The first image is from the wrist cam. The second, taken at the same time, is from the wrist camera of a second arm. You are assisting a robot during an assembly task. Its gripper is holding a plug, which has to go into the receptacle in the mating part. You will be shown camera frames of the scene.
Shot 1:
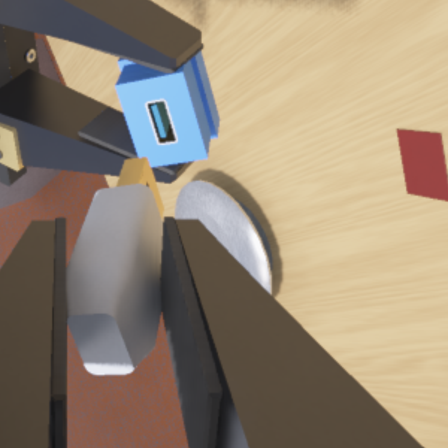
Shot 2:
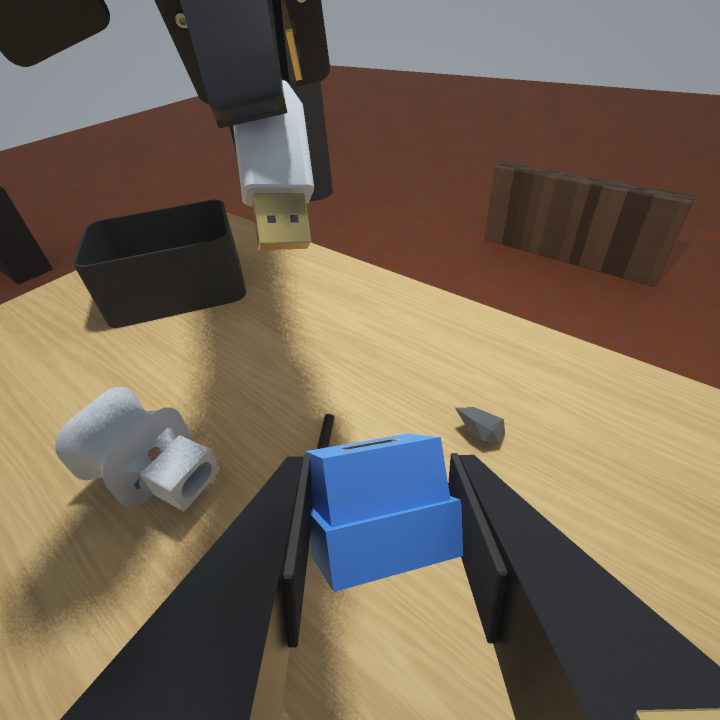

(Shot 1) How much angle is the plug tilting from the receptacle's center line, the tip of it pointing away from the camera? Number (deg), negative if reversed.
0
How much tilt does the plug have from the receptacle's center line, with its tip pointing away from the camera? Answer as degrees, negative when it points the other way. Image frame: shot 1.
0
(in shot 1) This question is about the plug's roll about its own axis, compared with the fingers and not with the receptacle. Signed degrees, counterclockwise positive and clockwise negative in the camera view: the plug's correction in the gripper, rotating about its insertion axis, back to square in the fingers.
-19°
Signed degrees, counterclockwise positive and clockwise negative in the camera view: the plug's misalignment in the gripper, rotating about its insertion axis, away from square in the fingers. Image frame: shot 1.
19°
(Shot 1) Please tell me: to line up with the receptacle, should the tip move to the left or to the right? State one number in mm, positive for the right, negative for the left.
0
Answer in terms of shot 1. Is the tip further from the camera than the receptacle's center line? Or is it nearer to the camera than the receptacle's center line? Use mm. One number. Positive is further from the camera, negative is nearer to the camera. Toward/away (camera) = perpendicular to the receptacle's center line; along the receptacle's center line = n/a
-14
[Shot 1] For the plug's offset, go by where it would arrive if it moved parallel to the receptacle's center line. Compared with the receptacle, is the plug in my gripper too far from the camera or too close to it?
It's too close to the camera.
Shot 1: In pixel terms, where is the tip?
(144, 184)
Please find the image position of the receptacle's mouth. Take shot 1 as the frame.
(161, 122)
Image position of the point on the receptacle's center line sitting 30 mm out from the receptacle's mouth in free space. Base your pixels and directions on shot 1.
(143, 187)
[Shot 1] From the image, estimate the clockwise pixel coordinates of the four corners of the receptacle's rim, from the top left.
(146, 103), (164, 100), (176, 141), (159, 143)
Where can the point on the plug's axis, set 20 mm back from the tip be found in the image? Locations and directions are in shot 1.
(125, 253)
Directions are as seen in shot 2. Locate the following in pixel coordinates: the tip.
(284, 246)
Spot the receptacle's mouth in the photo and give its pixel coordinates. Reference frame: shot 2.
(370, 444)
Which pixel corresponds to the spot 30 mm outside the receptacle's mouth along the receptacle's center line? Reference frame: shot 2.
(351, 310)
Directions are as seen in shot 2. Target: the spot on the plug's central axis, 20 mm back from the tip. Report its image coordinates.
(274, 165)
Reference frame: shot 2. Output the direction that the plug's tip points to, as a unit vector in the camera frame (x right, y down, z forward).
[0.14, 0.99, -0.08]
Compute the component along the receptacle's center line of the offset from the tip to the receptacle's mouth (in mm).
48
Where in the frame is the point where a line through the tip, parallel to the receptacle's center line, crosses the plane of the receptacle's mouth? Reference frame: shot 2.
(311, 451)
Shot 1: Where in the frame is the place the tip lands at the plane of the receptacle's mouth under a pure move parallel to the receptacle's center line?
(174, 77)
